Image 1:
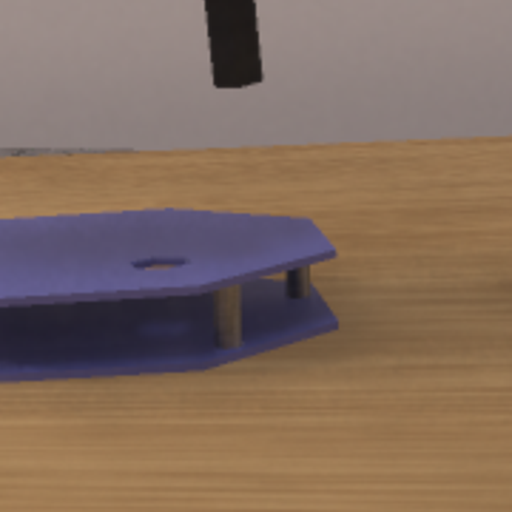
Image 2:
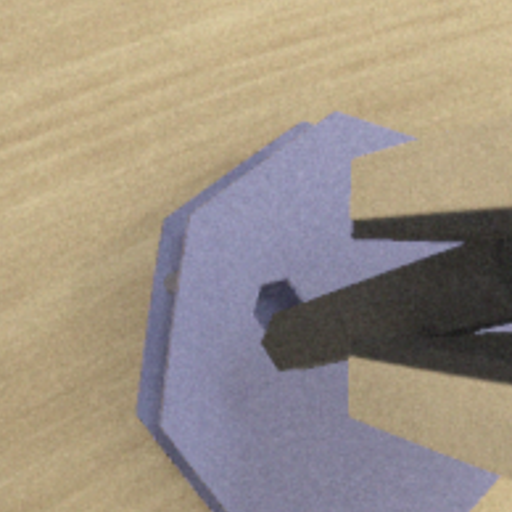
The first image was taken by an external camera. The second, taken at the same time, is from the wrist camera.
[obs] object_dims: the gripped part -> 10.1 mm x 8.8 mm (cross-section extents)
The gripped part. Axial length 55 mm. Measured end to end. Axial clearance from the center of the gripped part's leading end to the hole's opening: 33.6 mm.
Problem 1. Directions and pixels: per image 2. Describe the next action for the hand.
Tilt the gripped part's rear end 10.7° toward the bottom of the picture and 3.8° away from the viewer, pivoting on its tip. Twist it 13.3° anticlockwise, as seen from its rear end. Shift the gripped part 5.7 mm toward the top of the picture and 15.8 mm away from the viewer. Then guide it straight in.
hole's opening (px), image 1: (160, 262)
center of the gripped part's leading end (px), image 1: (238, 81)
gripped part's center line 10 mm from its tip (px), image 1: (232, 27)
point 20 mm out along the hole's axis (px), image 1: (155, 157)
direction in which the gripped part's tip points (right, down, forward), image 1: [0.16, 0.91, 0.37]
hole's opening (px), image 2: (279, 307)
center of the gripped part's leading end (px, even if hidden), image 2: (289, 342)
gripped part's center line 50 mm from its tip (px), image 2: (496, 281)
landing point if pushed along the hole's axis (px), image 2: (204, 329)
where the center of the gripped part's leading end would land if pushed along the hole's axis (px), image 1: (246, 263)

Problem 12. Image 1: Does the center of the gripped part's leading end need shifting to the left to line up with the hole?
yes

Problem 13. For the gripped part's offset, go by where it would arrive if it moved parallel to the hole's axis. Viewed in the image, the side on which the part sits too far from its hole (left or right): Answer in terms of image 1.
Right
